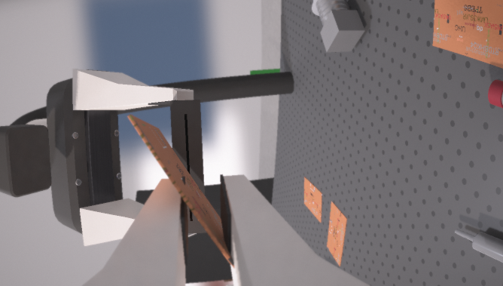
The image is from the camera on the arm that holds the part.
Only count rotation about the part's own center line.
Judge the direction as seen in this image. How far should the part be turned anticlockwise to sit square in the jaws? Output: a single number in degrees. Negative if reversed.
-31.4
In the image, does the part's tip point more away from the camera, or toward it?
Away
